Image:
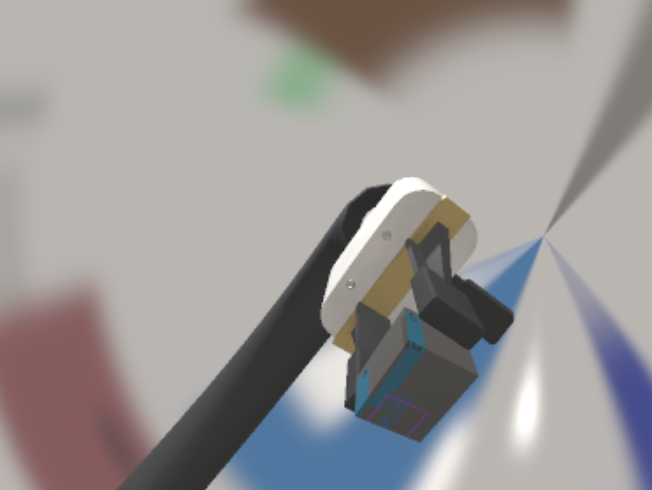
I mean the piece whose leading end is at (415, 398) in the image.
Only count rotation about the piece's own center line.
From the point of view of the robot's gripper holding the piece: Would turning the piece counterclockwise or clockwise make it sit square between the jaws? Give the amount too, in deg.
counterclockwise, 5 degrees

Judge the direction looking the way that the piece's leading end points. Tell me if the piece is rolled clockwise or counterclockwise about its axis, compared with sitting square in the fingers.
clockwise
